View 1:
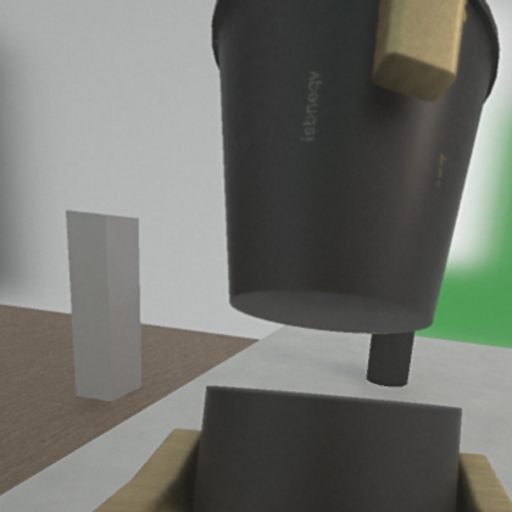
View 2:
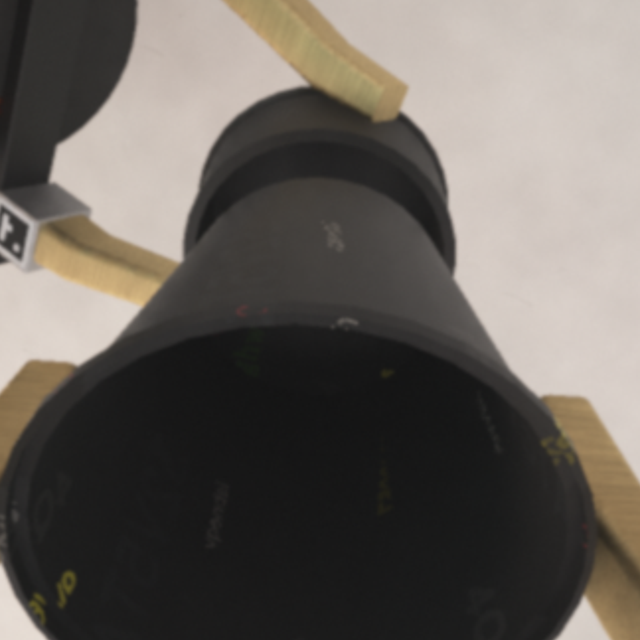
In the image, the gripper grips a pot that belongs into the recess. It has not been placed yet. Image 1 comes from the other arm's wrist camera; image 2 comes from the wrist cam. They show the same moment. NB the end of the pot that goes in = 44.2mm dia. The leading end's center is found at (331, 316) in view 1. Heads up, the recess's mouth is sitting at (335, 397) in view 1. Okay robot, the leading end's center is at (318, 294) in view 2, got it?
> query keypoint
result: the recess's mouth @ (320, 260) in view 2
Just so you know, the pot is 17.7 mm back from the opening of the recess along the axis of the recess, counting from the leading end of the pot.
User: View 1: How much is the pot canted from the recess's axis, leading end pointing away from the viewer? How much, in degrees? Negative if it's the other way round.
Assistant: 0

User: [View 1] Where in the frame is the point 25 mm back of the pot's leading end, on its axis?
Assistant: (342, 207)

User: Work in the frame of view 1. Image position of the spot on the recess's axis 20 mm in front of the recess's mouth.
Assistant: (343, 307)

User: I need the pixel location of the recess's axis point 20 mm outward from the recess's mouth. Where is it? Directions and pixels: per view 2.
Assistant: (316, 313)

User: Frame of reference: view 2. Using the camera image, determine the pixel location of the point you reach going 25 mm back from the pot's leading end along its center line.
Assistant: (311, 381)

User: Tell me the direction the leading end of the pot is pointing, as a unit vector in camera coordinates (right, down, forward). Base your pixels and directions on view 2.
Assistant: [0.00, -0.46, 0.89]

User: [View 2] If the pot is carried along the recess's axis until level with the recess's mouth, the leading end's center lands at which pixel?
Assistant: (321, 249)

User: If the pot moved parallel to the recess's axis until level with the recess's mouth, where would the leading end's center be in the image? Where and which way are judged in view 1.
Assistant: (324, 396)

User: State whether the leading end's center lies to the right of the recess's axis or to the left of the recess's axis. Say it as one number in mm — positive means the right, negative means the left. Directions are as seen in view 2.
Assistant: 0.1

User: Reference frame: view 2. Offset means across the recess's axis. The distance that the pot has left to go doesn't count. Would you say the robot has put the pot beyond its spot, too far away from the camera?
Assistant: No

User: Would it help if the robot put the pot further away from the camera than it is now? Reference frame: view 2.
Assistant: Yes
